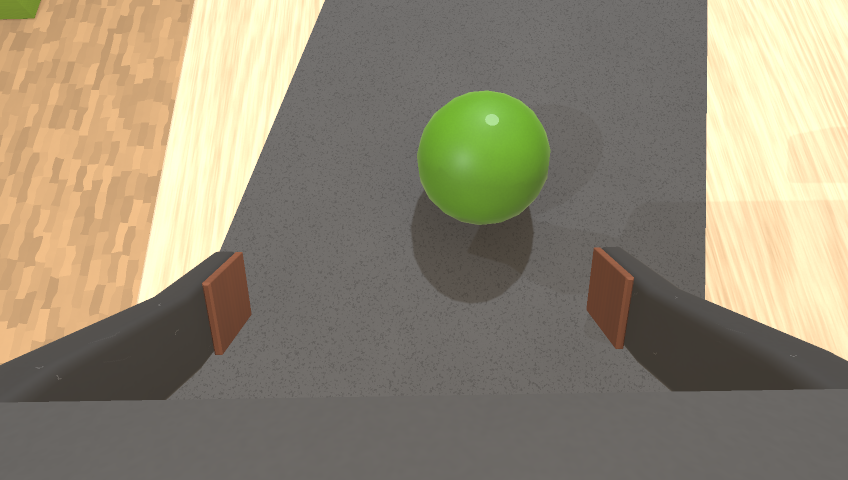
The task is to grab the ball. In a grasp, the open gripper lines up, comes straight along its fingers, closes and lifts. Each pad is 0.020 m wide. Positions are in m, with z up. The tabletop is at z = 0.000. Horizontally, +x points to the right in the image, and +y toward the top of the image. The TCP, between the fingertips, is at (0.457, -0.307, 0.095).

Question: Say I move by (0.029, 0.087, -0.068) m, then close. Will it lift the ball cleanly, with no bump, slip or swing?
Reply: Yes.

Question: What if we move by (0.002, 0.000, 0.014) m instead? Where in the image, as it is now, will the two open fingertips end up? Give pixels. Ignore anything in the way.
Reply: (235, 269) and (614, 264)

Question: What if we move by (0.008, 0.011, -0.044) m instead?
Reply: (314, 287) and (567, 284)

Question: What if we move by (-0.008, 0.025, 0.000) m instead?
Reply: (233, 205) and (553, 201)

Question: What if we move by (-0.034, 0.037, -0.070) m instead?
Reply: (238, 246) and (453, 243)

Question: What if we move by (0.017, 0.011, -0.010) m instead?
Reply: (318, 258) and (627, 254)

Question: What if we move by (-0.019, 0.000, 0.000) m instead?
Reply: (181, 283) and (523, 279)

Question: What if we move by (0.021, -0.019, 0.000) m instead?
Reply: (316, 349) and (674, 344)
